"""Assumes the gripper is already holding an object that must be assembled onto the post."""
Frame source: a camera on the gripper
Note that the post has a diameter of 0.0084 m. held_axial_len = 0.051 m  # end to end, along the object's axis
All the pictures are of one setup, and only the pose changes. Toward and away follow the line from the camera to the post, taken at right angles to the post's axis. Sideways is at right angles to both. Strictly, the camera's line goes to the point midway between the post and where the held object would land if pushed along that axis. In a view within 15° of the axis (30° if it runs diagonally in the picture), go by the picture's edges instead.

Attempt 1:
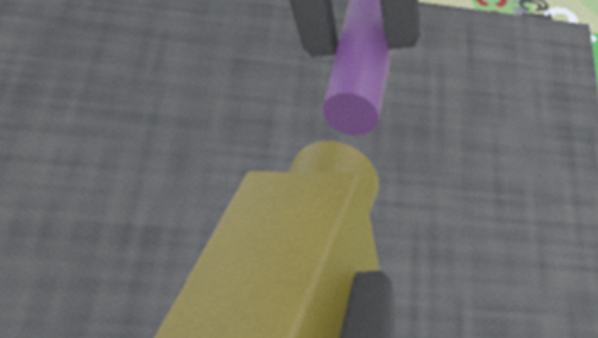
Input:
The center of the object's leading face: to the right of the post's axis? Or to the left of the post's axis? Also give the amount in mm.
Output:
0 mm
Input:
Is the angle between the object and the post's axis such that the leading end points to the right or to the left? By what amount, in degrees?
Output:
Right, 6°
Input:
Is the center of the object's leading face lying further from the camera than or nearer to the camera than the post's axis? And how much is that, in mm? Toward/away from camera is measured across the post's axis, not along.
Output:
Further, 1 mm
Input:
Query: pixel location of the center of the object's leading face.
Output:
[336, 177]
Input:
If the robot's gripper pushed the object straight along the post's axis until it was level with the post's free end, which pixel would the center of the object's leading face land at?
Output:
[348, 120]

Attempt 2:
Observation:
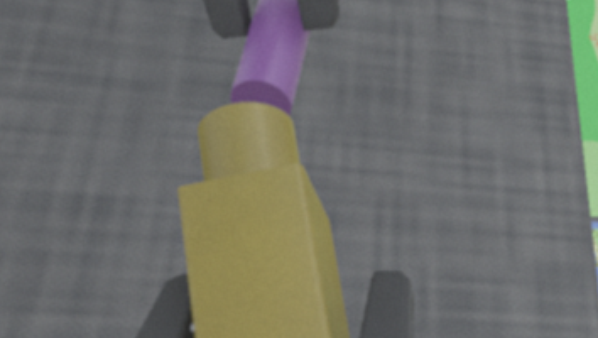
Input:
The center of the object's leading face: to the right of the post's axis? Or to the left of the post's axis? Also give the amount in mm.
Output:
Left, 1 mm
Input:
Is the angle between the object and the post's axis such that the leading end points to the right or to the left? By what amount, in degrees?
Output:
Left, 19°
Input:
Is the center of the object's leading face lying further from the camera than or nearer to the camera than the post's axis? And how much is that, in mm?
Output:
Nearer, 2 mm
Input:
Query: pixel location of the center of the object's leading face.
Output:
[246, 128]
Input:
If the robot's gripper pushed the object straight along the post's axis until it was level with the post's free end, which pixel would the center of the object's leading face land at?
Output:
[256, 90]

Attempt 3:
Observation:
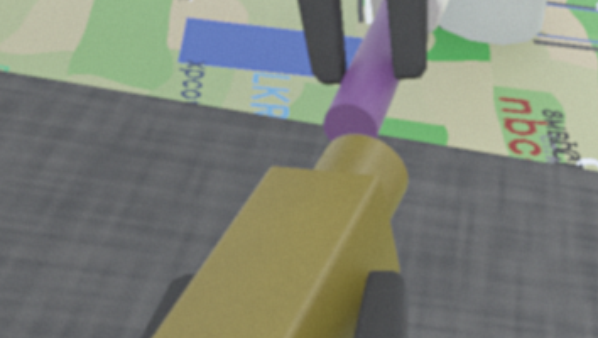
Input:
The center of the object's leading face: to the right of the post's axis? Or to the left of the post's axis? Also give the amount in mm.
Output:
Right, 5 mm
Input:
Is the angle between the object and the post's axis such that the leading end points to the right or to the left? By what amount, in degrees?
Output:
Right, 5°
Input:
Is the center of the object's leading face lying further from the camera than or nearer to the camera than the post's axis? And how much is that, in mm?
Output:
Nearer, 3 mm
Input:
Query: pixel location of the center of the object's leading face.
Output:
[366, 169]
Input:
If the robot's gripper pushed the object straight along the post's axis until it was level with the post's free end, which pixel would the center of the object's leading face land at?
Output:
[384, 125]

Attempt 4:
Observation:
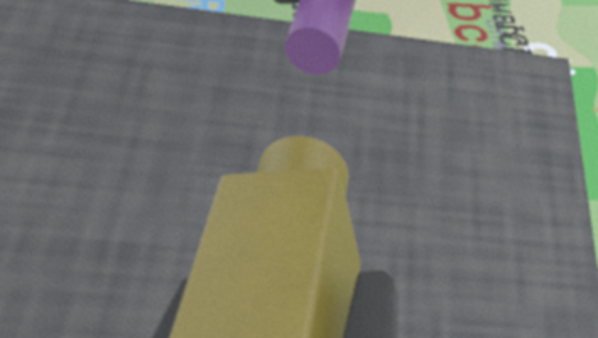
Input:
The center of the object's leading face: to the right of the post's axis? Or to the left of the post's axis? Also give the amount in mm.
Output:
Right, 4 mm
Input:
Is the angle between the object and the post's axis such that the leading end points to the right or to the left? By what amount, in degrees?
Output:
Left, 2°
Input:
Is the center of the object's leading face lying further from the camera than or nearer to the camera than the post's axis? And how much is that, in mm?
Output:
Further, 6 mm
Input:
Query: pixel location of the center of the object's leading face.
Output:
[304, 171]
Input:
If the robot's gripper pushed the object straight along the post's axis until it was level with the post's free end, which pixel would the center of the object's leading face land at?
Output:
[327, 88]

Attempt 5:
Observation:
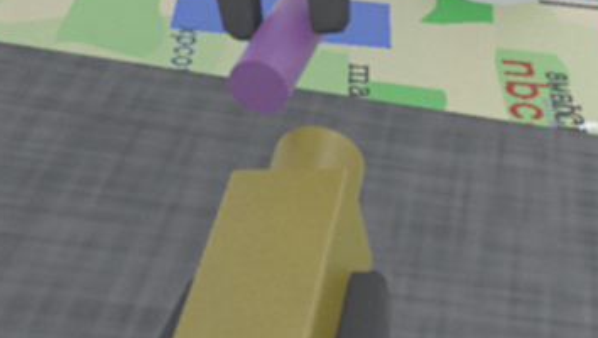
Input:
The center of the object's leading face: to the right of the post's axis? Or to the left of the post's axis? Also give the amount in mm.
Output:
Right, 12 mm
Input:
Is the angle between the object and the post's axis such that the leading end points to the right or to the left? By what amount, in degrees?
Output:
Left, 7°
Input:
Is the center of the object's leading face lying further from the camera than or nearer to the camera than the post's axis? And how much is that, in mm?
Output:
Further, 4 mm
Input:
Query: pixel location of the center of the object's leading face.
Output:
[320, 160]
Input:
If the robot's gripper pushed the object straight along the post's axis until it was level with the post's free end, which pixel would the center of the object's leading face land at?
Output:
[326, 148]
